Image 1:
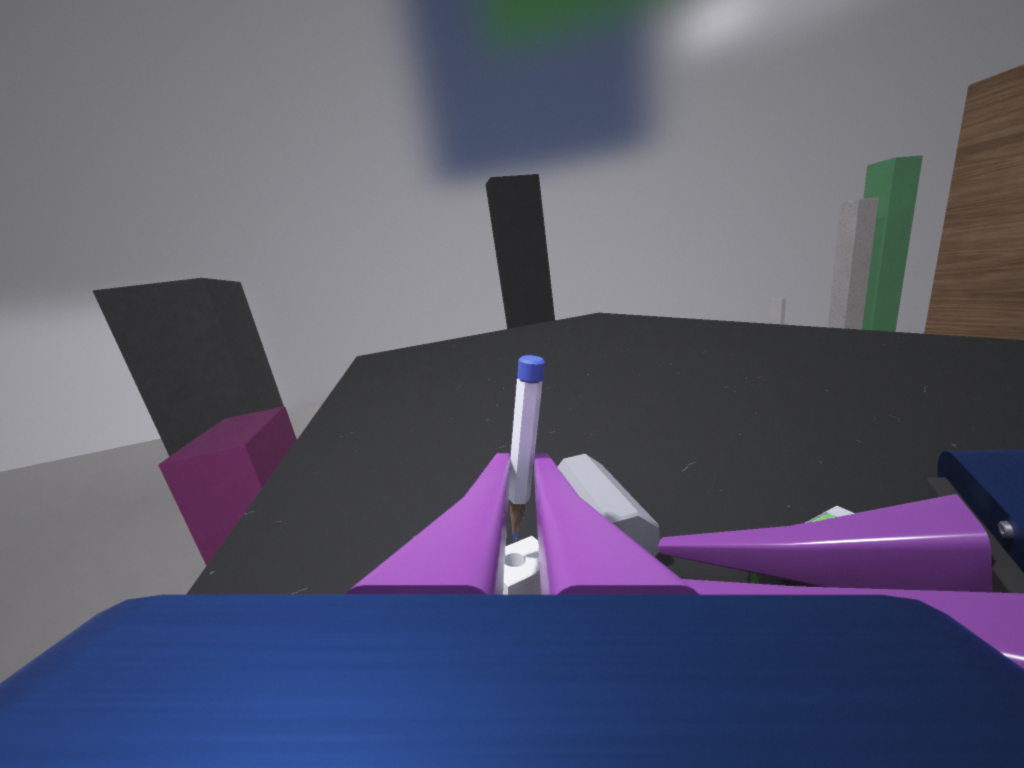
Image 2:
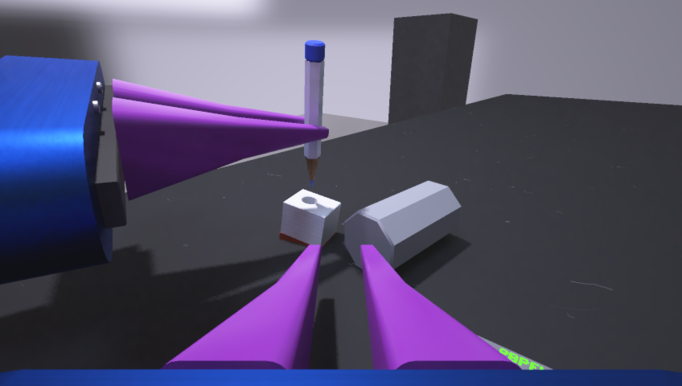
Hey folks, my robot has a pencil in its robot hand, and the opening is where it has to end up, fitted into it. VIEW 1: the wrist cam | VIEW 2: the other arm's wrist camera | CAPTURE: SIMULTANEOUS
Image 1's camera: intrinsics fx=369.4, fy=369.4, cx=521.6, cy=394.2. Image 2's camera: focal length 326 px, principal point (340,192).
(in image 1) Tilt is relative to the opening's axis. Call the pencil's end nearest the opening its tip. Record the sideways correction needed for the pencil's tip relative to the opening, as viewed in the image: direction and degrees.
Right, 5°

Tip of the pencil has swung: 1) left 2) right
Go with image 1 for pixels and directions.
1

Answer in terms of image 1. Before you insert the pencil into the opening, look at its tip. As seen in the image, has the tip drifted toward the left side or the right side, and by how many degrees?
The left side, 5 degrees

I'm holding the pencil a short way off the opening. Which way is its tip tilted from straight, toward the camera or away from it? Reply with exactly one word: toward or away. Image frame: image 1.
away
